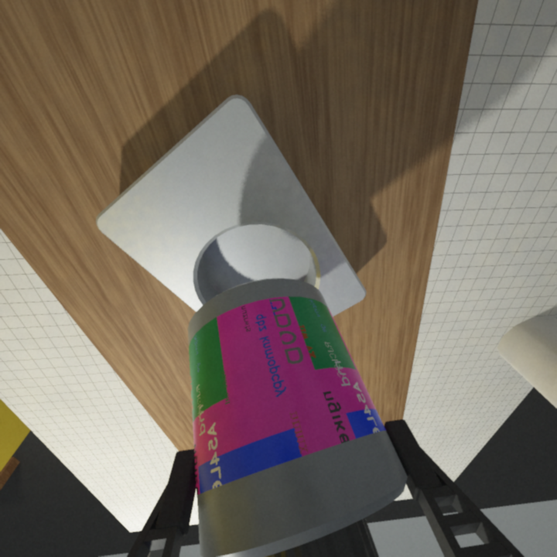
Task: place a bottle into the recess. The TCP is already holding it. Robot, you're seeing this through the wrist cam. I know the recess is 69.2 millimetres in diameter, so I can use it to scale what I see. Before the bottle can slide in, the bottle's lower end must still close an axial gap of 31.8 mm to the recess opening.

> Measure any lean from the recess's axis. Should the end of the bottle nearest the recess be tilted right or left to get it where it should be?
right

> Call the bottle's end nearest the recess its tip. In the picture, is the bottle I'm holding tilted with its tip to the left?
Yes

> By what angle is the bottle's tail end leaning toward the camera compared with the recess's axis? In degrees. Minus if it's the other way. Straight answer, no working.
-20

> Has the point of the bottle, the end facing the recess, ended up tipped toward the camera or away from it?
Toward the camera
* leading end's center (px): (258,319)
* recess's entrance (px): (258,283)
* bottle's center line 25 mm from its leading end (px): (272,371)
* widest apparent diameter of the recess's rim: 120 px
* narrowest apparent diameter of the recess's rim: 101 px
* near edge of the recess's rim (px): (256,225)
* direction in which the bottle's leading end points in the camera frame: [-0.27, -0.76, 0.60]
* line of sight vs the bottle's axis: 61°
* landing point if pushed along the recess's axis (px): (257,283)
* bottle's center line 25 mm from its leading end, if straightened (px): (260,362)
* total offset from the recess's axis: 0 mm
